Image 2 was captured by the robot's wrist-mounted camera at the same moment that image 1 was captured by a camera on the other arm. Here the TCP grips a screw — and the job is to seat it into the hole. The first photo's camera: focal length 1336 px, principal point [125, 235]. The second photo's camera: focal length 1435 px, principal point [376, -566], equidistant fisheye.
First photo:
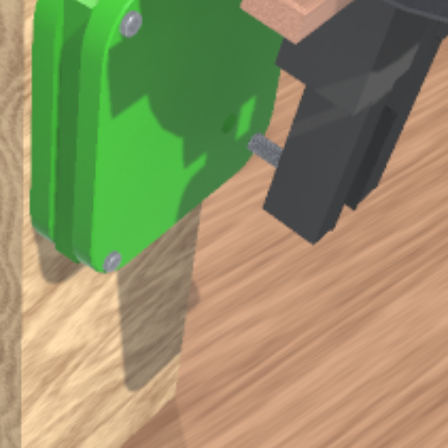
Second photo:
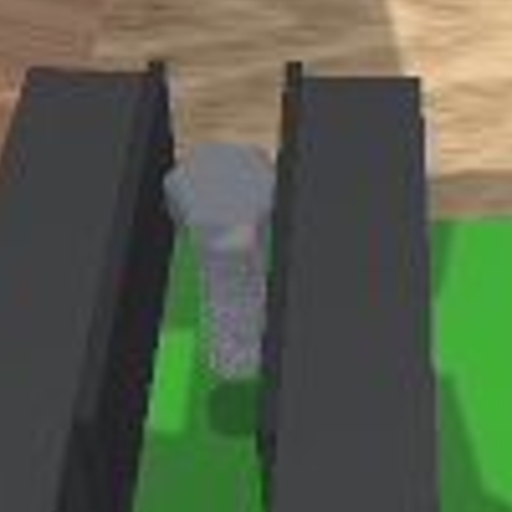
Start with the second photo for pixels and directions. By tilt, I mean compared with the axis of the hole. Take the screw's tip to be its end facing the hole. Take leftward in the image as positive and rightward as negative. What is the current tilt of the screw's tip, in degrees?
3°
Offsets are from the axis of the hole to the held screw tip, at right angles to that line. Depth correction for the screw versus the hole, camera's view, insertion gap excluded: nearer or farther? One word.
nearer
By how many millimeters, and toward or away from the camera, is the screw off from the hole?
0.8 mm away from the camera.
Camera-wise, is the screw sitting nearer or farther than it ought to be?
farther
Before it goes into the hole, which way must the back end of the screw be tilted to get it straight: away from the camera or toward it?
The back end must be tilted 3° toward the camera.
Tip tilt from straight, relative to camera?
3° toward the camera.
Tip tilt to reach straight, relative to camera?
3° away from the camera.
